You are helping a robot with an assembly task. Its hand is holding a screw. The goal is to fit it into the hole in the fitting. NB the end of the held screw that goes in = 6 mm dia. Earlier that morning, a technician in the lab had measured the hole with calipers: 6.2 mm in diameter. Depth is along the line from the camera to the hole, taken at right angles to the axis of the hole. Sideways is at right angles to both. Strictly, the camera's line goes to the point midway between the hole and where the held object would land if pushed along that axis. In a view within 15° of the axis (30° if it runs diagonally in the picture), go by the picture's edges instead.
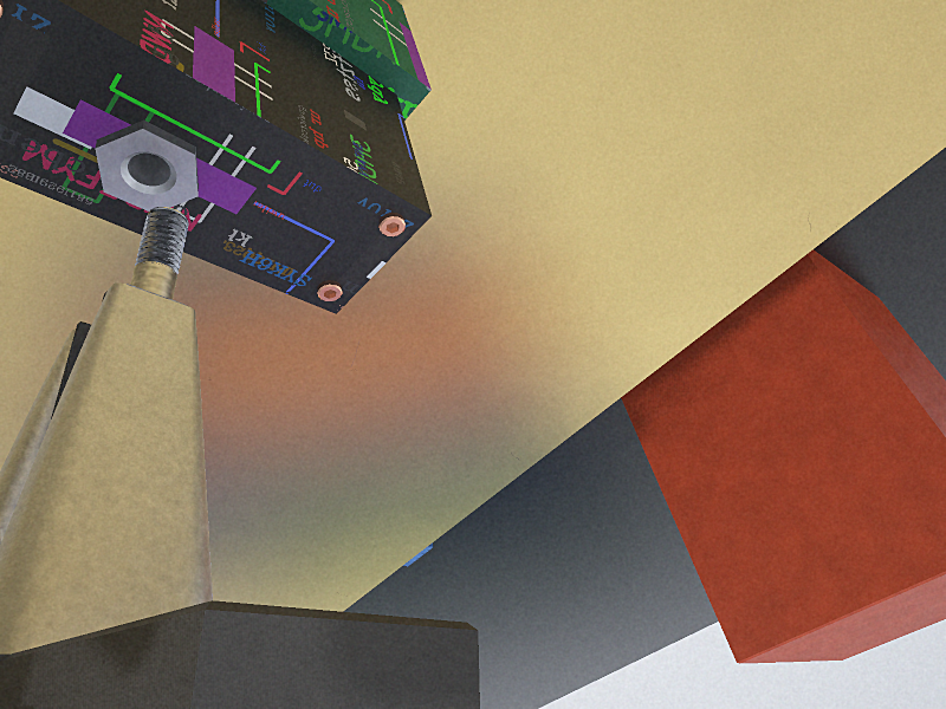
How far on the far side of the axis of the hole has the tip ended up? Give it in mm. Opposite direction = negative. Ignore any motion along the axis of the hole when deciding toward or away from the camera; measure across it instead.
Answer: 1.1
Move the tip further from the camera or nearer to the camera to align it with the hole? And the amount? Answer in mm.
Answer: 1.1 mm nearer
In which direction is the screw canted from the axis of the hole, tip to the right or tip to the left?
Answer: right
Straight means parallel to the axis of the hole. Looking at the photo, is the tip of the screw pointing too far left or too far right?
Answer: It's pointing too far right.
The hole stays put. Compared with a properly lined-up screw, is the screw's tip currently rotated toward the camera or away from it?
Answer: The tip is rotated 14° toward the camera.
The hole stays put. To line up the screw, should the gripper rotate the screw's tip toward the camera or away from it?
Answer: Rotate the tip 14° away from the camera.
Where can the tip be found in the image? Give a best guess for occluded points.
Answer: (168, 218)
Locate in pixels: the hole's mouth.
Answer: (149, 173)
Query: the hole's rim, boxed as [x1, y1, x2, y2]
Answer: [127, 156, 170, 189]
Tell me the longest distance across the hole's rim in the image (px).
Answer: 44
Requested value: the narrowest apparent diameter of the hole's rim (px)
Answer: 32
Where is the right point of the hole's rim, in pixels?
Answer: (170, 177)
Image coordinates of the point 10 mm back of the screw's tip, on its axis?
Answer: (156, 272)
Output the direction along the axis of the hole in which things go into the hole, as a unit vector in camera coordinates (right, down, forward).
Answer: [-0.22, -0.77, 0.60]
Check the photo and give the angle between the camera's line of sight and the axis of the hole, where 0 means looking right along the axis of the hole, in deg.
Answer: 37
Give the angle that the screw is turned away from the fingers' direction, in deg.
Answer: 0
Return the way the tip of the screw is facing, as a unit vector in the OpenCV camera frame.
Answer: [-0.02, -0.89, 0.46]
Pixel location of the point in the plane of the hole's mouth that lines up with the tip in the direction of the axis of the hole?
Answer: (170, 182)
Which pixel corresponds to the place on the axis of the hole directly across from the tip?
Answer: (145, 209)
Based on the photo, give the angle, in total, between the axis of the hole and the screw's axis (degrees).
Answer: 16
